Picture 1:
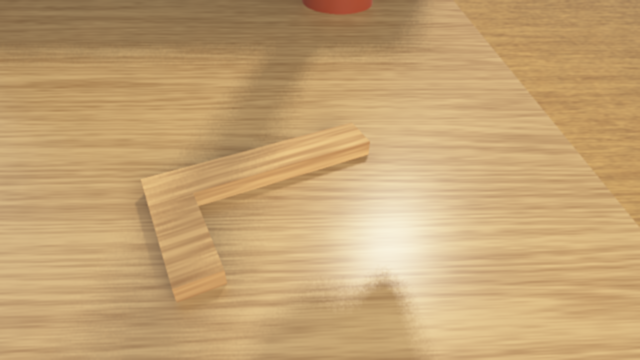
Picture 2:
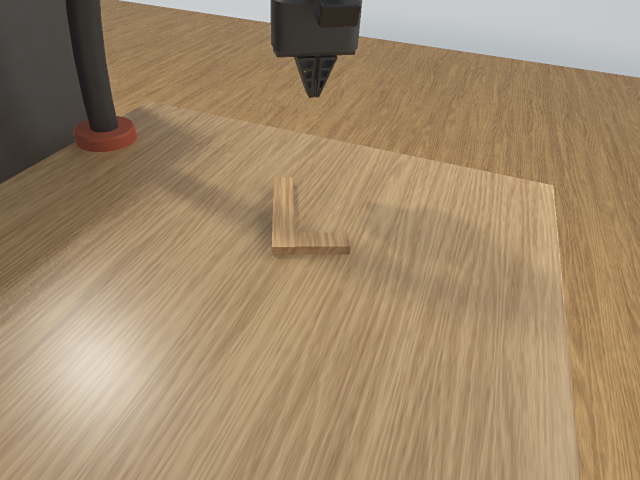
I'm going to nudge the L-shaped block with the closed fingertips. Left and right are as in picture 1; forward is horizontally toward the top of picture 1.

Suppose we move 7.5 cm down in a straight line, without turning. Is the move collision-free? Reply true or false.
true
